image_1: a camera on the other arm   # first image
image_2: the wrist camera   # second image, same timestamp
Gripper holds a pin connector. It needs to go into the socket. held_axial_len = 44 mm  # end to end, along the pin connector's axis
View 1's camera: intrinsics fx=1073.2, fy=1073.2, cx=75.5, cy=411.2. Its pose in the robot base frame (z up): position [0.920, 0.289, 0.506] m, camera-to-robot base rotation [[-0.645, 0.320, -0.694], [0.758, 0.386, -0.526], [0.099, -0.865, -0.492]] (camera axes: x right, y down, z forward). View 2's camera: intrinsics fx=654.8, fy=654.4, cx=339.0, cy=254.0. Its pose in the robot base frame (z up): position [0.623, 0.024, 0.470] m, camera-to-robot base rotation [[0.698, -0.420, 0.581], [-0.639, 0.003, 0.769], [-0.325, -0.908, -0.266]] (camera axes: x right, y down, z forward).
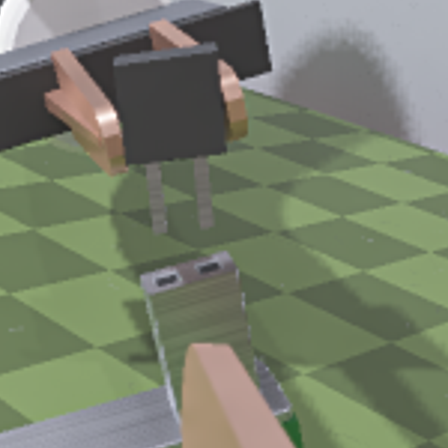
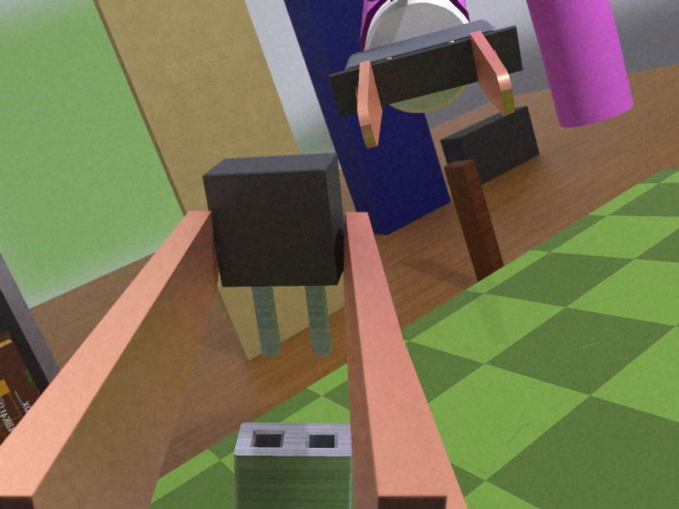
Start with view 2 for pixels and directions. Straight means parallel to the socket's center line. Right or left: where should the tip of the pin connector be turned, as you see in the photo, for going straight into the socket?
left
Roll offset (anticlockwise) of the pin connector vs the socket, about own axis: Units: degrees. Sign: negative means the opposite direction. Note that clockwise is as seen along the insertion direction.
-11
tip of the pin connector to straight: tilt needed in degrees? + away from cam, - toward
-5°
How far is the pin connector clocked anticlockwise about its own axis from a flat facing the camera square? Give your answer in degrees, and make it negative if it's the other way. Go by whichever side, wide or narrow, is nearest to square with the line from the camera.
-17
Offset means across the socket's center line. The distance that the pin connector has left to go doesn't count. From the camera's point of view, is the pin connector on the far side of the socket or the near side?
The far side
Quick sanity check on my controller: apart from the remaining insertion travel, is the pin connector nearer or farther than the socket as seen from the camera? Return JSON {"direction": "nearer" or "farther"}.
{"direction": "farther"}
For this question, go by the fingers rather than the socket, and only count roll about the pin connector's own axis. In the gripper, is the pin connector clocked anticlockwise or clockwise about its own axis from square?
Clockwise
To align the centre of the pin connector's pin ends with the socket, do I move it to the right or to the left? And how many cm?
0.1 cm left
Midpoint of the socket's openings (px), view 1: [188, 272]
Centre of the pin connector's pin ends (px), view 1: [183, 228]
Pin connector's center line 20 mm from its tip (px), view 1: [175, 152]
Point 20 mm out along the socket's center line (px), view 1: [173, 205]
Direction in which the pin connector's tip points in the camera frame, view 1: [0.14, 0.89, 0.43]
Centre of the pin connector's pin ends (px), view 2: [297, 351]
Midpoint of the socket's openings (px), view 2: [294, 438]
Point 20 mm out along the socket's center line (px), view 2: [294, 356]
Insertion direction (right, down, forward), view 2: [-0.02, 0.96, 0.28]
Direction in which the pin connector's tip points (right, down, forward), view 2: [0.09, 0.92, 0.37]
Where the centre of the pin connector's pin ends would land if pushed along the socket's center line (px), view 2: [297, 417]
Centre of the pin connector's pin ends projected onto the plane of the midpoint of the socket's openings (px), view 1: [195, 285]
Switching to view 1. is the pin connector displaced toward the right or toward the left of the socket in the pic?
toward the right
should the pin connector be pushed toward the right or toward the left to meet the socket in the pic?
toward the left
